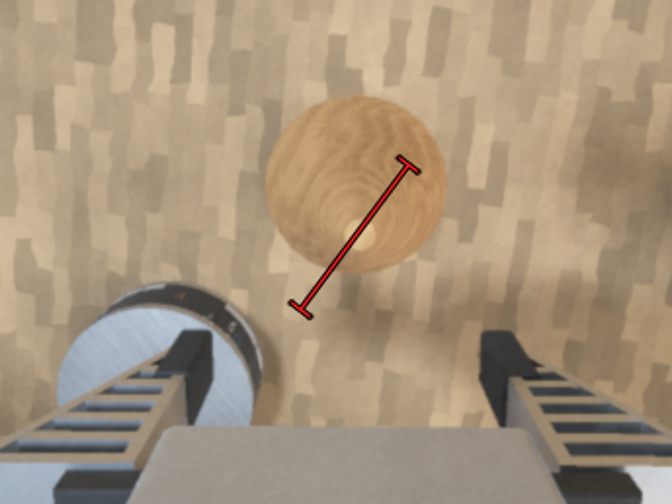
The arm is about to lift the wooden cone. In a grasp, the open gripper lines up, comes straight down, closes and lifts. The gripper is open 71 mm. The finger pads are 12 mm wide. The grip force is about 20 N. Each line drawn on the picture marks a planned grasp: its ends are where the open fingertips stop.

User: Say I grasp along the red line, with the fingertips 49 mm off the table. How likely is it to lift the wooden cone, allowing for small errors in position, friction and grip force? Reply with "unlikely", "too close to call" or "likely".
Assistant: likely
